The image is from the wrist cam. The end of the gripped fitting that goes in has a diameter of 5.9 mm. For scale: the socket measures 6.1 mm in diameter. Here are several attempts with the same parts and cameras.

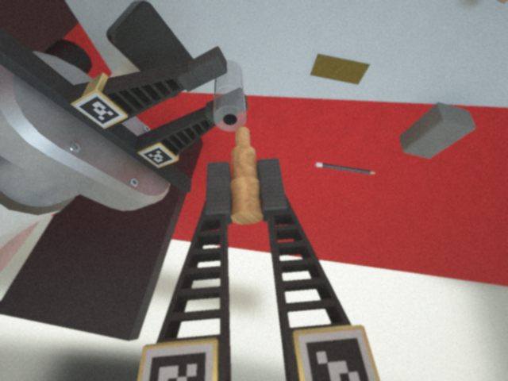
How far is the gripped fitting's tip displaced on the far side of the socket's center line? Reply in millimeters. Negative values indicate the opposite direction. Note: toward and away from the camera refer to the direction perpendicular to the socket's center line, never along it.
+4.3
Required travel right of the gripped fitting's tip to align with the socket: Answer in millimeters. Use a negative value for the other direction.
-5.0
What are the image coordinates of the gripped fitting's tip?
[242, 131]
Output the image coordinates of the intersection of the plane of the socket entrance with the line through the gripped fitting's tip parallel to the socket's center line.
[242, 127]
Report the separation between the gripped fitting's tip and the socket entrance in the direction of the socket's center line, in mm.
2.7 mm

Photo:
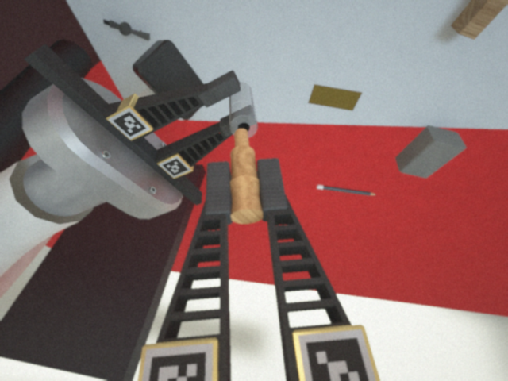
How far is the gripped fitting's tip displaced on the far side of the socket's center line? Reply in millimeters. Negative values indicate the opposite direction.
-6.0
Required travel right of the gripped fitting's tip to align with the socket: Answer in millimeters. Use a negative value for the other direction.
+1.4
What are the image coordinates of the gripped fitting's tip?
[241, 133]
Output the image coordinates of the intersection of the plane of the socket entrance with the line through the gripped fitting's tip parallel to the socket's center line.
[239, 117]
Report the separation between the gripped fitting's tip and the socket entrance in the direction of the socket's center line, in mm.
12.2 mm

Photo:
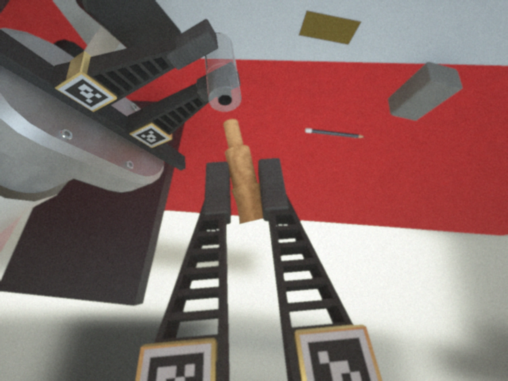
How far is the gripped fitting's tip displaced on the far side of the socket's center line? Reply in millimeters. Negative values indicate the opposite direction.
+0.5
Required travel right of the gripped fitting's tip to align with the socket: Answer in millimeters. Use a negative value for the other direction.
-1.1
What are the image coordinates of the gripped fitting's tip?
[230, 122]
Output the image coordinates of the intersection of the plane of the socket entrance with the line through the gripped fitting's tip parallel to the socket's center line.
[227, 101]
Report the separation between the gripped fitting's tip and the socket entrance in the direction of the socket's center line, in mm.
11.6 mm

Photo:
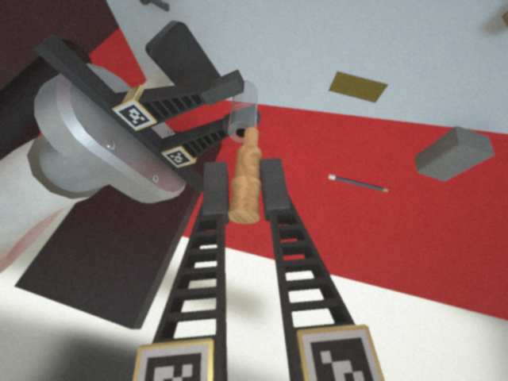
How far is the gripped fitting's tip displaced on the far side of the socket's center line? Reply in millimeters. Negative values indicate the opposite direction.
-9.5
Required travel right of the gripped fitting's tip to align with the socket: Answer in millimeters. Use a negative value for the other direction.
-4.5
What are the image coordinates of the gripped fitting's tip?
[251, 132]
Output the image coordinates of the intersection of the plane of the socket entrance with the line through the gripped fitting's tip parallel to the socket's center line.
[252, 118]
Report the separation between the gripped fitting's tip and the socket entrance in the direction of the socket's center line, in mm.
9.0 mm

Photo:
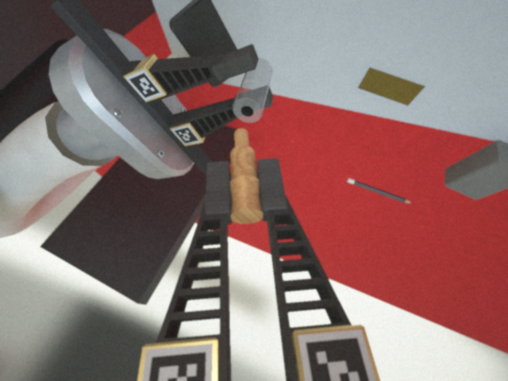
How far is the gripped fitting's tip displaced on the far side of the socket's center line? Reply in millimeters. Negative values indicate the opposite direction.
+1.3
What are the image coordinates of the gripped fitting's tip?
[241, 133]
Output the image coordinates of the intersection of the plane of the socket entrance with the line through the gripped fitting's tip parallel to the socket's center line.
[247, 113]
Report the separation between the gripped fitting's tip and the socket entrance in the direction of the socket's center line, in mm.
13.1 mm

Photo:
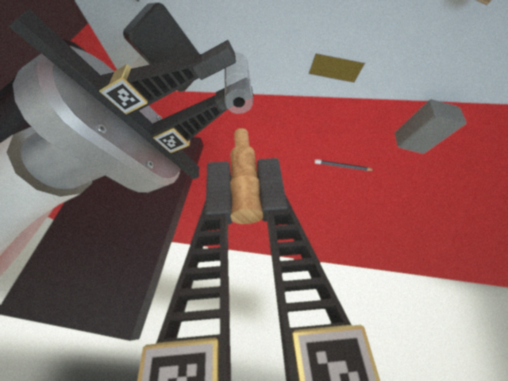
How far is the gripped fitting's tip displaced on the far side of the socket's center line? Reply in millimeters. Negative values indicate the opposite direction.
0.0
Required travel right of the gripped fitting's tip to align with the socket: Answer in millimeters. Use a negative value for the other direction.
0.0
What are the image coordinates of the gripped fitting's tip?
[241, 133]
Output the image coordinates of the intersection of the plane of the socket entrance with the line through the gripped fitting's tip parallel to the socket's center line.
[239, 102]
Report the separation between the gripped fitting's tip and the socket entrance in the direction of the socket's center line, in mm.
21.4 mm

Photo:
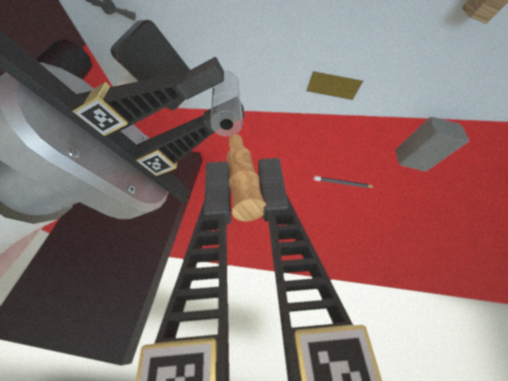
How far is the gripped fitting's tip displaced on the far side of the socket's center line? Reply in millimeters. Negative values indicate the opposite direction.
+5.8
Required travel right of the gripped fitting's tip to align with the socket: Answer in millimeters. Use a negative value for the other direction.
-3.6
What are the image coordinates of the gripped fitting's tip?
[235, 139]
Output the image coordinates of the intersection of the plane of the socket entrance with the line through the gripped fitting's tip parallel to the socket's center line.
[235, 135]
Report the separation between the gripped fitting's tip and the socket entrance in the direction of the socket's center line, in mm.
3.3 mm

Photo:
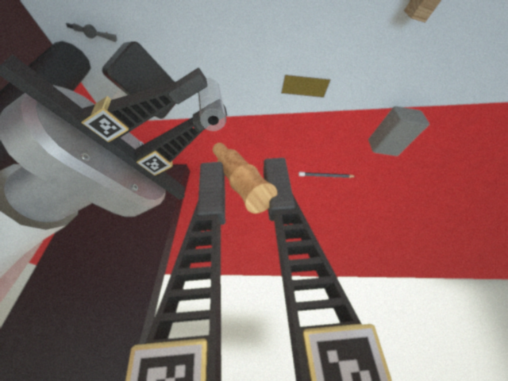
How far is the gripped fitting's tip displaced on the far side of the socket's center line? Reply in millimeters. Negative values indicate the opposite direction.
-3.4
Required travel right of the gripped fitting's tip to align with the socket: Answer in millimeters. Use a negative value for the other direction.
-0.7
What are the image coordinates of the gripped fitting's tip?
[218, 148]
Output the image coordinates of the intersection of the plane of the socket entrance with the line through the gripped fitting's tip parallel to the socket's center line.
[213, 114]
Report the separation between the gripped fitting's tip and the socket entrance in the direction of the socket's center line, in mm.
26.9 mm
